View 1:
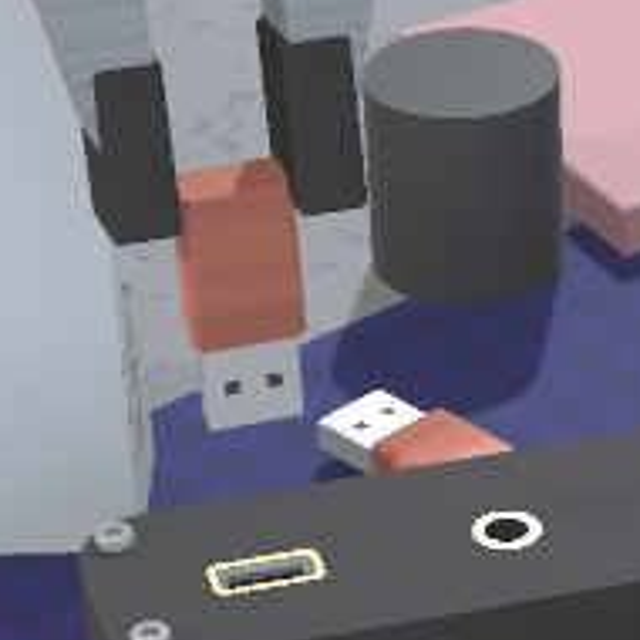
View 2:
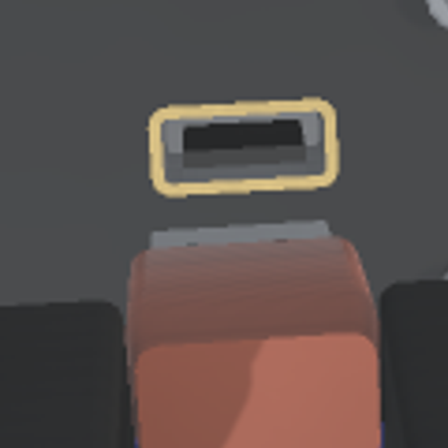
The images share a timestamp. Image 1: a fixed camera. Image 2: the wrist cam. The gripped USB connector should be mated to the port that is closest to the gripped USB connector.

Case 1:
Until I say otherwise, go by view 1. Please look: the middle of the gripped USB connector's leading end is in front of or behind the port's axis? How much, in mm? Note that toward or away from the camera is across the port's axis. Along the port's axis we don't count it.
3.5 mm behind

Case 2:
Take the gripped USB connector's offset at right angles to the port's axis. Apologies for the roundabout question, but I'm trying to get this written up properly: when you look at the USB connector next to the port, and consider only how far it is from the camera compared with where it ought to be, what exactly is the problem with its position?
It's too far from the camera

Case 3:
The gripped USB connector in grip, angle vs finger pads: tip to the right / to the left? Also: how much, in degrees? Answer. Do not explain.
1.0 degrees right

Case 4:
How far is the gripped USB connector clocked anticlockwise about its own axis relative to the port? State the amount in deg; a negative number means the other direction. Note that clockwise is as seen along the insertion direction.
0.0

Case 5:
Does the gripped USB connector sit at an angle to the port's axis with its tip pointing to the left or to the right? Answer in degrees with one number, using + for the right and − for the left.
1.1

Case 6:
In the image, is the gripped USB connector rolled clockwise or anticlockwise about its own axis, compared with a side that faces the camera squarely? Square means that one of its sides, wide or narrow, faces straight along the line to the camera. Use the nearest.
Anticlockwise

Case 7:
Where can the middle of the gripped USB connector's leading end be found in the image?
(253,415)

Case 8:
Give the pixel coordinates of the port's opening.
(266,572)

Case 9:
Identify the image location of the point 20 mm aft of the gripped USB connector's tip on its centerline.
(239,271)

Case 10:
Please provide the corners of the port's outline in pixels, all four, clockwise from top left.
(213,569), (309,553), (318,574), (221,591)

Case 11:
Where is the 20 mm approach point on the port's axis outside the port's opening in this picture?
(255,436)

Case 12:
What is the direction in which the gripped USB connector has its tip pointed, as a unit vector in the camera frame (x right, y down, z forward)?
[0.05, 0.76, 0.65]

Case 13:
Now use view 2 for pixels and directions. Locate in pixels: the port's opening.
(243,147)

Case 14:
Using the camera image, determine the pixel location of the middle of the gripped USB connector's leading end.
(241,257)

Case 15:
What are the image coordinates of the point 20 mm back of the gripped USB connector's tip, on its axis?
(251,341)

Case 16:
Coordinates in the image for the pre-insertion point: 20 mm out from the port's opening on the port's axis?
(247,204)

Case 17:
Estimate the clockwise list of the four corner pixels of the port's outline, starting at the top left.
(159,119), (323,110), (326,175), (164,184)

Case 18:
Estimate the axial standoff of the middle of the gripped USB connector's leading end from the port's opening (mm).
21.0

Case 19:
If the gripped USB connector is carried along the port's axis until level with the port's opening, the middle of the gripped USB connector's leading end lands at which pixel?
(237,191)

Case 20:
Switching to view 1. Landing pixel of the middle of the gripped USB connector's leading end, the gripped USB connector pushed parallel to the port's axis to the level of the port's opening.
(265,556)
